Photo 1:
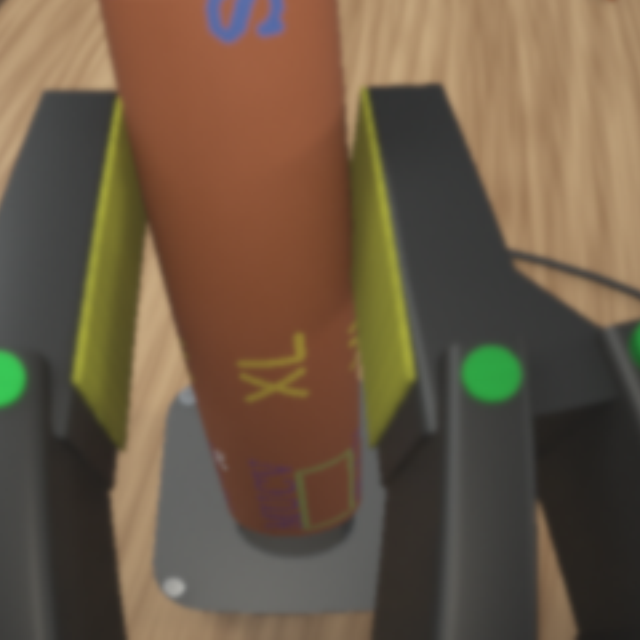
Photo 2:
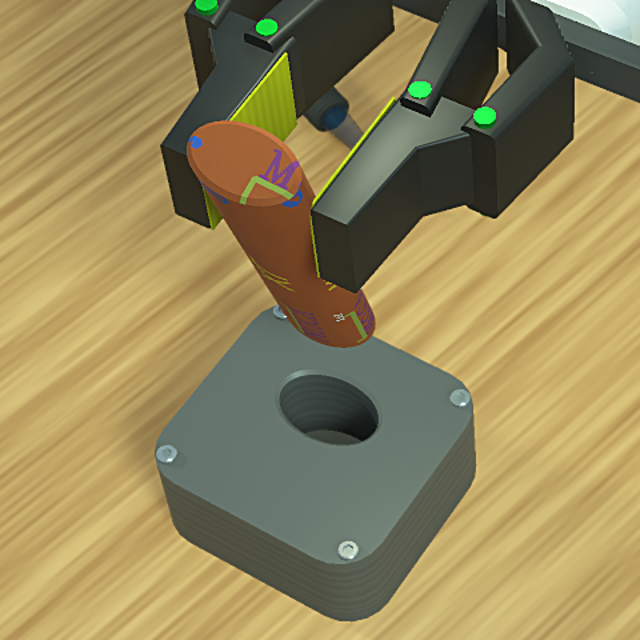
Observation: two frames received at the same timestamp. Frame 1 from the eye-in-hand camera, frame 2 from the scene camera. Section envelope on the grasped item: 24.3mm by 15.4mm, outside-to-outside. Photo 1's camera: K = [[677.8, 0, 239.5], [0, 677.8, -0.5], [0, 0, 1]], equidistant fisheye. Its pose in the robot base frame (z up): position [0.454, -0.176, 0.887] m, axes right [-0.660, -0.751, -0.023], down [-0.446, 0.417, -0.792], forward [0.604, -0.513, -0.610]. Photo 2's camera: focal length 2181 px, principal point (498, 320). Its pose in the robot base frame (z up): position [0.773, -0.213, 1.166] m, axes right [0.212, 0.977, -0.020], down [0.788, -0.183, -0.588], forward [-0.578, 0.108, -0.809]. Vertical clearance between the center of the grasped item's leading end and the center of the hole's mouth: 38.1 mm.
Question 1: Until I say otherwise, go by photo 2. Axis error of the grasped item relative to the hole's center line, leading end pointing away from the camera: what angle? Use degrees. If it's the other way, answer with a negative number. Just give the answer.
+19

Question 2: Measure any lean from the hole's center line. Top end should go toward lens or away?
away

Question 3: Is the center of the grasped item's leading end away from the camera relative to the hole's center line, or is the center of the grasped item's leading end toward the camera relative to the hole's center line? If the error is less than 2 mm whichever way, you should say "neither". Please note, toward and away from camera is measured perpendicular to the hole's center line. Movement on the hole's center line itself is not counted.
neither

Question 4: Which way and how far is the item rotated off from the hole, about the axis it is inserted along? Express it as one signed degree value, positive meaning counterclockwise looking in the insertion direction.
+2°

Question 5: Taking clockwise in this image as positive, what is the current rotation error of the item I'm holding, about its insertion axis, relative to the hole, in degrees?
-2°

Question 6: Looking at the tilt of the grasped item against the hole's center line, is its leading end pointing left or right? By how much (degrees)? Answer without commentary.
Right, 7°

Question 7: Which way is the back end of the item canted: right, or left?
It's canted left.
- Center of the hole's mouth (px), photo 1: (297, 519)
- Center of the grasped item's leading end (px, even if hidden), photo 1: (295, 504)
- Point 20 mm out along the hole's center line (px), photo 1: (301, 506)
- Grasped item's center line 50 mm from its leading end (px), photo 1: (267, 332)
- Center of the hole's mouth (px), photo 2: (328, 407)
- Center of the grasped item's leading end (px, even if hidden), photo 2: (328, 313)
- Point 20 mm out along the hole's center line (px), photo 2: (321, 361)
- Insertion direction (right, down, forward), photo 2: [0.02, 0.59, 0.81]
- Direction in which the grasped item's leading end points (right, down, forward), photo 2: [0.09, 0.28, 0.96]
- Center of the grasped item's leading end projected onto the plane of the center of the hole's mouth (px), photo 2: (341, 403)
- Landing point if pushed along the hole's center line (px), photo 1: (287, 529)
